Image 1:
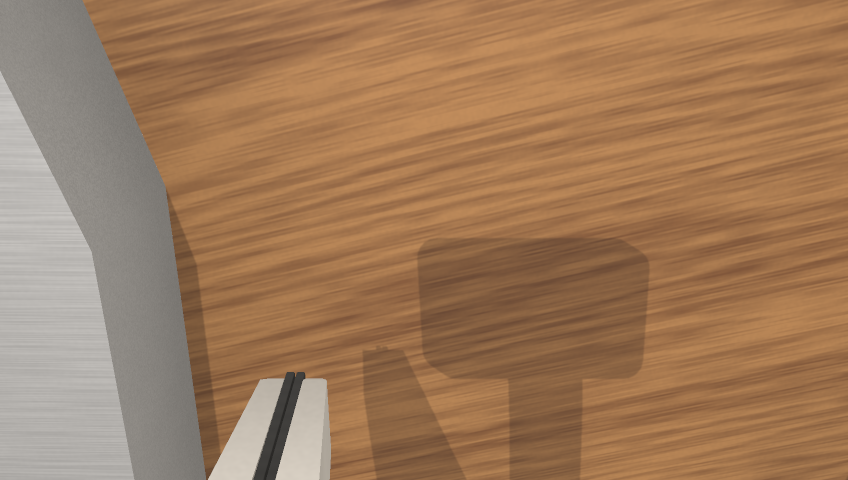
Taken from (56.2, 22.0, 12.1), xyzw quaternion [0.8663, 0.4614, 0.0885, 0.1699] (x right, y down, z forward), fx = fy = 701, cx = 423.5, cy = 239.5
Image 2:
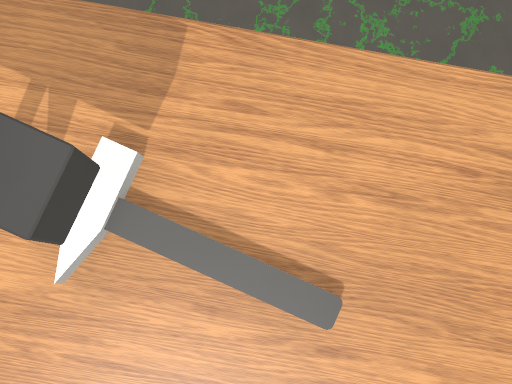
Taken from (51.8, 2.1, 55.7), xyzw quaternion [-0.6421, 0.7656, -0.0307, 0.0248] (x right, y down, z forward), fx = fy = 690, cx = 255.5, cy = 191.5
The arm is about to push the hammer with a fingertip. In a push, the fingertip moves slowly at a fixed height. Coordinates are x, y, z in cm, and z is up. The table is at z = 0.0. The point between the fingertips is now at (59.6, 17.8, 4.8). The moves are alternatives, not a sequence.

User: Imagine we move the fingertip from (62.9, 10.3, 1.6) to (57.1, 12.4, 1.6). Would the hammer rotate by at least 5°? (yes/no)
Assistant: no

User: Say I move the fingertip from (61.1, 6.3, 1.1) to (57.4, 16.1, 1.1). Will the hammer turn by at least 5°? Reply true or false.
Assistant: true

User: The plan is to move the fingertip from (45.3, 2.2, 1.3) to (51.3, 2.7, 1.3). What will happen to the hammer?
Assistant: It slides, and turns counterclockwise by about 15° (seen from above).

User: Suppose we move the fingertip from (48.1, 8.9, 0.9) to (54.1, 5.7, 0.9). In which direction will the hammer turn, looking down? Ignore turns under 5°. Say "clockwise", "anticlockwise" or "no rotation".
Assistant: anticlockwise

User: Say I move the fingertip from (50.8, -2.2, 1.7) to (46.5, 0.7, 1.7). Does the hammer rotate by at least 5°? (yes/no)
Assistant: yes

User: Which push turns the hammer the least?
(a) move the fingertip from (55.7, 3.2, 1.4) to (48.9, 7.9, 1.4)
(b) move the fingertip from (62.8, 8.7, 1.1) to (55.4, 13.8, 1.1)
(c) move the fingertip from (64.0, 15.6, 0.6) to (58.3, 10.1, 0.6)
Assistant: (b)

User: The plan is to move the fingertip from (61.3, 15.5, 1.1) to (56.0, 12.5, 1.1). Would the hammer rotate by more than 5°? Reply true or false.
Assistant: false

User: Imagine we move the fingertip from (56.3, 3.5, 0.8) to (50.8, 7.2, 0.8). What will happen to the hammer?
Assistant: It slides, and turns clockwise by about 20° (seen from above).

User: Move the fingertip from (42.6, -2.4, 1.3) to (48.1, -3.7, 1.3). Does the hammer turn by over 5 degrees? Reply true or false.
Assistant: true

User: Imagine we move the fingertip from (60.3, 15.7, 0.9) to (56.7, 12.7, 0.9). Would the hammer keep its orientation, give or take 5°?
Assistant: Yes.

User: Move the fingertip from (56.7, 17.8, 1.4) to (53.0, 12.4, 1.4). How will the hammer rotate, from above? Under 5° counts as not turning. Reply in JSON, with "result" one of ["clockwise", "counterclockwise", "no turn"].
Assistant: {"result": "counterclockwise"}
